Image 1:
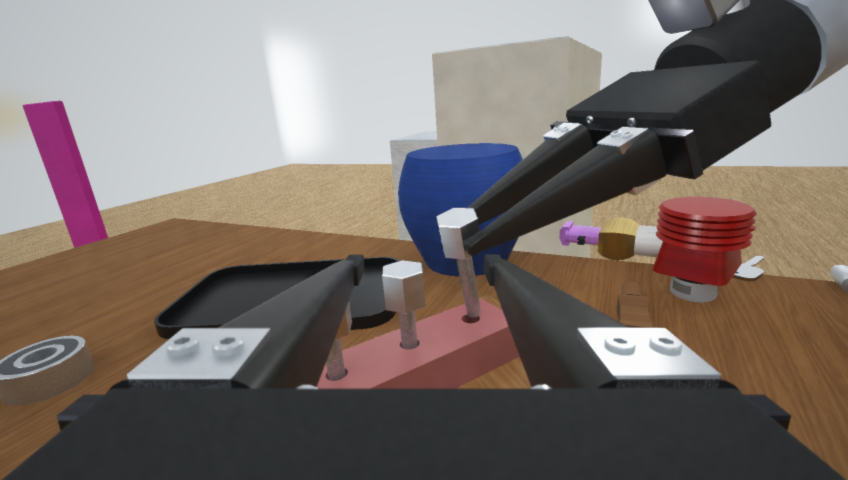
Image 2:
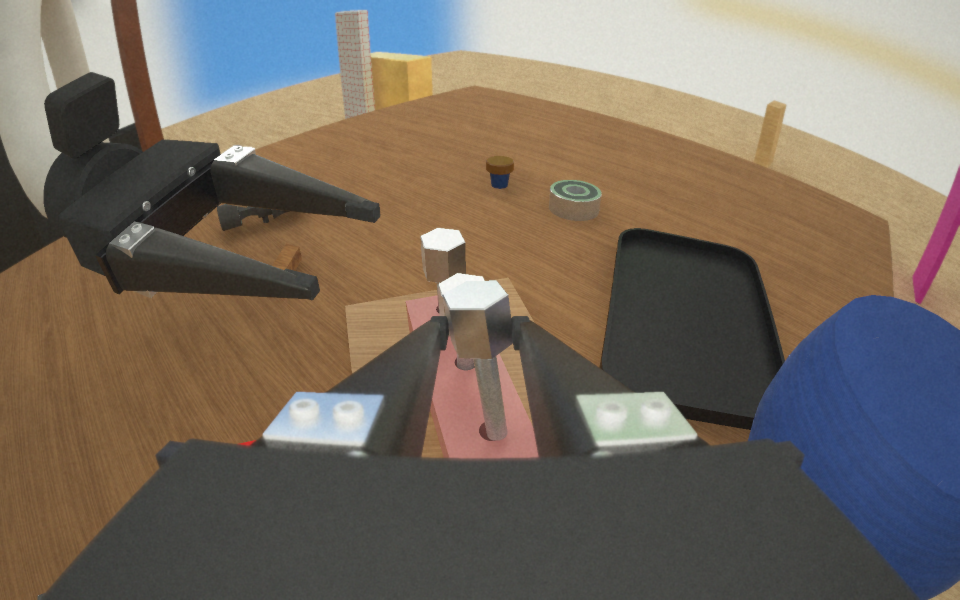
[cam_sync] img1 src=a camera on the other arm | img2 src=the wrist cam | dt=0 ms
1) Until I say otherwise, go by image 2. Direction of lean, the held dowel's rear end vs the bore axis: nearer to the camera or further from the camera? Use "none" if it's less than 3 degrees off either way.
further

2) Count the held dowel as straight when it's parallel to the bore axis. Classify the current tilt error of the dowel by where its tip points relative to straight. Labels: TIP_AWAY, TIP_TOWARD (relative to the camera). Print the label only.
TIP_TOWARD

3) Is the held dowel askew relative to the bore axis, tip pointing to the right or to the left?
right

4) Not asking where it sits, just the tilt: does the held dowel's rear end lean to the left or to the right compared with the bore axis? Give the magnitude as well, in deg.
left, 9 degrees

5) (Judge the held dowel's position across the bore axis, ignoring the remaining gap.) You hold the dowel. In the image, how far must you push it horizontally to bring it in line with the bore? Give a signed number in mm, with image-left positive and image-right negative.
+2.3 mm

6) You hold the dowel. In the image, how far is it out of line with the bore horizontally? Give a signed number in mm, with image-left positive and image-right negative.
-2.3 mm

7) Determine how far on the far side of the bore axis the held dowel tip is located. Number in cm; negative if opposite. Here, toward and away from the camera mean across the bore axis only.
-0.29

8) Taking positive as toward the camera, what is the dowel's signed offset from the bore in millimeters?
+2.9 mm

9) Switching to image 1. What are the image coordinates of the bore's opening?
[470, 318]

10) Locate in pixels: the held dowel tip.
[473, 312]

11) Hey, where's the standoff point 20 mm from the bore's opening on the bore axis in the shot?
[469, 288]

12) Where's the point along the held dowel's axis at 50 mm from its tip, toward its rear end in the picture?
[461, 242]

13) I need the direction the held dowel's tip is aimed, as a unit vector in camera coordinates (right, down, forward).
[0.20, 0.85, 0.49]

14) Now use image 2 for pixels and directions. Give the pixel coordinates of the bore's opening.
[491, 430]

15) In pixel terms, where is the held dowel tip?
[497, 433]

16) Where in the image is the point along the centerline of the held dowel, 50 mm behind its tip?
[480, 333]

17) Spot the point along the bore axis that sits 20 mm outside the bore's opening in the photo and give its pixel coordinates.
[492, 400]

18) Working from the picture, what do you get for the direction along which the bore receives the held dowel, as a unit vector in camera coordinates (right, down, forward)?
[0.00, 0.79, 0.62]

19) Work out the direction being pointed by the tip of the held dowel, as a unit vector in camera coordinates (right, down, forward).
[0.14, 0.87, 0.47]

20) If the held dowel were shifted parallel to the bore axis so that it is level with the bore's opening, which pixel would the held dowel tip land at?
[497, 436]

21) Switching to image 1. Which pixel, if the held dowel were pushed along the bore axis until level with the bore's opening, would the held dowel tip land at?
[474, 315]

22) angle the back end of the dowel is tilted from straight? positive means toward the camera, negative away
+11°

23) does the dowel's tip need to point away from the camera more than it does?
no
